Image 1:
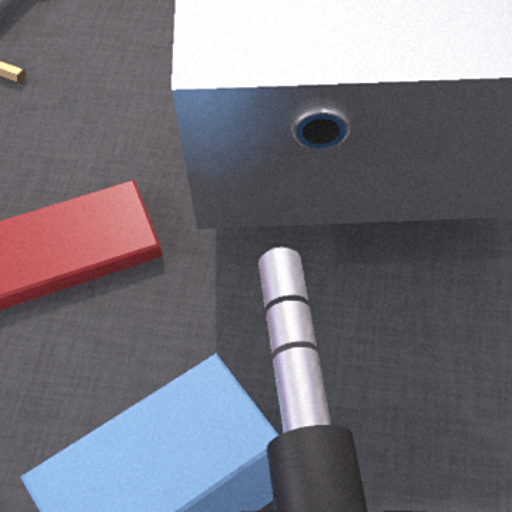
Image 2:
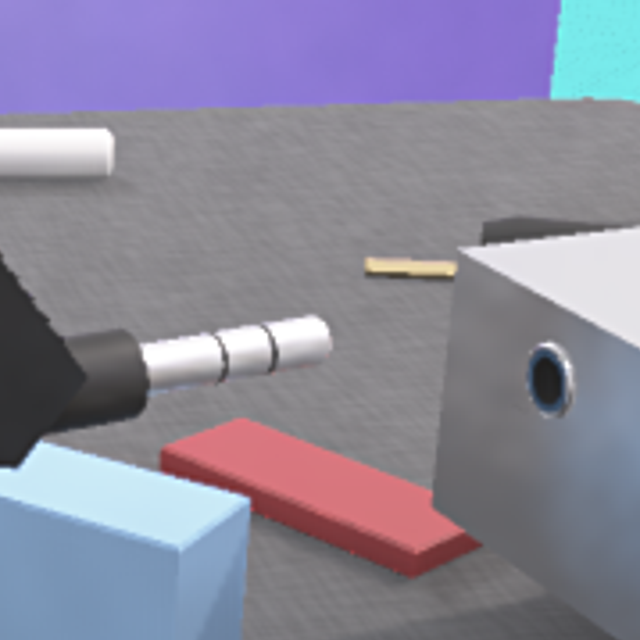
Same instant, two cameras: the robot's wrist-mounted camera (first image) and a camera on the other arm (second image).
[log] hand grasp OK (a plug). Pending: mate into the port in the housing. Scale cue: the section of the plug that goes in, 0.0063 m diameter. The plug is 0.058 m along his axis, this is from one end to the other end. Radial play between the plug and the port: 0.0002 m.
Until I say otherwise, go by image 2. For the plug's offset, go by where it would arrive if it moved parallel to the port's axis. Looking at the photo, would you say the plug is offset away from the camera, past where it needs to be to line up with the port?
Yes
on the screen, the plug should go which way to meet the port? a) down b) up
a
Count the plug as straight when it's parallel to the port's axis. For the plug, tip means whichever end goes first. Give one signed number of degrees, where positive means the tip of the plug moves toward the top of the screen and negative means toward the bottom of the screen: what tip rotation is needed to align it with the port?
-1.9
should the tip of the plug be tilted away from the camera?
no
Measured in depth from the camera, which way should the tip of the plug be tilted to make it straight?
Toward the camera
